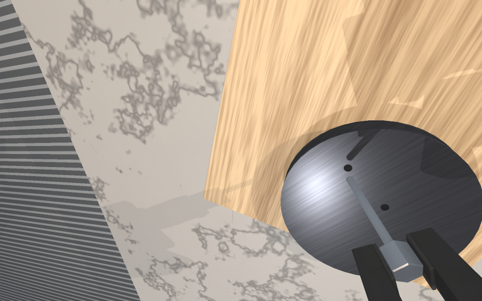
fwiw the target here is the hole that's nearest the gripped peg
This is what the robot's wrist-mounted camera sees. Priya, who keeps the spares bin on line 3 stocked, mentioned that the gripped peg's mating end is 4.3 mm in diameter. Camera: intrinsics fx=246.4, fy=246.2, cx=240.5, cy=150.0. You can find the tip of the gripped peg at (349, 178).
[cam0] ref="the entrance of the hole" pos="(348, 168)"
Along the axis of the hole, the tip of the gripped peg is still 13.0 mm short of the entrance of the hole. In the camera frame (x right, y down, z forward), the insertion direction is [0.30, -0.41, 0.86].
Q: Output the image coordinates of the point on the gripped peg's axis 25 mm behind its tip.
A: (367, 207)
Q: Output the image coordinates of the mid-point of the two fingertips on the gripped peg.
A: (392, 249)
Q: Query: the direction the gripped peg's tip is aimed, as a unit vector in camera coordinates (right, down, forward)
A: [0.00, -0.52, 0.86]
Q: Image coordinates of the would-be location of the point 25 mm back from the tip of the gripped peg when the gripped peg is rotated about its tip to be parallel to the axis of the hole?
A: (353, 202)
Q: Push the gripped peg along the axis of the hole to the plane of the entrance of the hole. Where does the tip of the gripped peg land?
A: (347, 168)
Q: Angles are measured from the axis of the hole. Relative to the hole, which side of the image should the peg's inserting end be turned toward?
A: Right
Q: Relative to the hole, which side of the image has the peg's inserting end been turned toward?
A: Left
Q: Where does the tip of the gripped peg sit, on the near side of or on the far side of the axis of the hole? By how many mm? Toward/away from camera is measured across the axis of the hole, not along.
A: 0.5 mm to the far side
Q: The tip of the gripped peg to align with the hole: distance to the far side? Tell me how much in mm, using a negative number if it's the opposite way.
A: -0.5
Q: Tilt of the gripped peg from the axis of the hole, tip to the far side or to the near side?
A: near side
